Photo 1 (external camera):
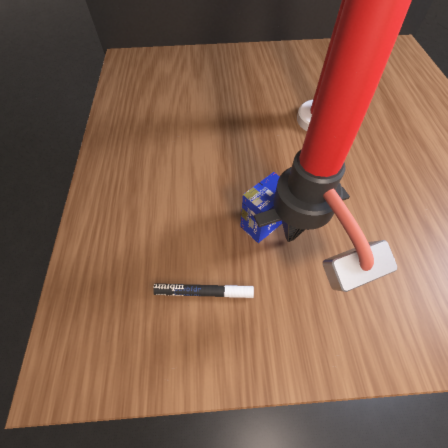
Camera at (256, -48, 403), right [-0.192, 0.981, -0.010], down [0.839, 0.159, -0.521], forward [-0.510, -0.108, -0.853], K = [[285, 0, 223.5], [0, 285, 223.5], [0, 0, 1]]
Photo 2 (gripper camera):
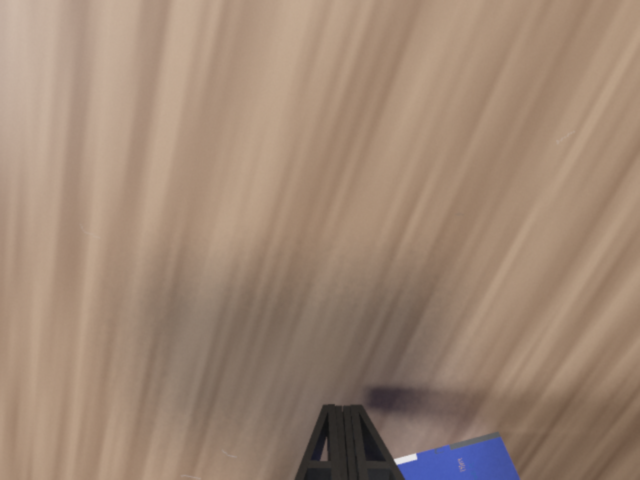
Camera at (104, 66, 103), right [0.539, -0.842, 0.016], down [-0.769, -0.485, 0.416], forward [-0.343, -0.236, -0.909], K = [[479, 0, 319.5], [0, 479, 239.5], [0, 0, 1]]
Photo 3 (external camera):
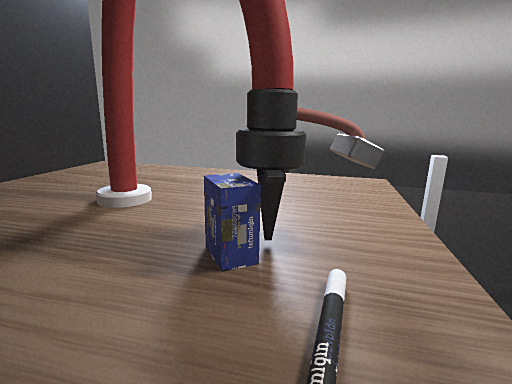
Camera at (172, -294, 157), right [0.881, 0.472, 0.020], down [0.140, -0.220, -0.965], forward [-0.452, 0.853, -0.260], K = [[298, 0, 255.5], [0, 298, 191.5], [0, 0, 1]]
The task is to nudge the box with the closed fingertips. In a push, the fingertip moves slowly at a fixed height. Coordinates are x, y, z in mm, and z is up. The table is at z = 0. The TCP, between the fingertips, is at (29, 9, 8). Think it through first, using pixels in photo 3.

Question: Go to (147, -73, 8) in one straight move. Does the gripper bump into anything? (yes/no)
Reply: Path of the gripper's tip: (267, 238) to (355, 306)
Height above the table: 8 mm to 8 mm
After 101 mm, a finger hits the marker at (327, 281).
Answer: yes
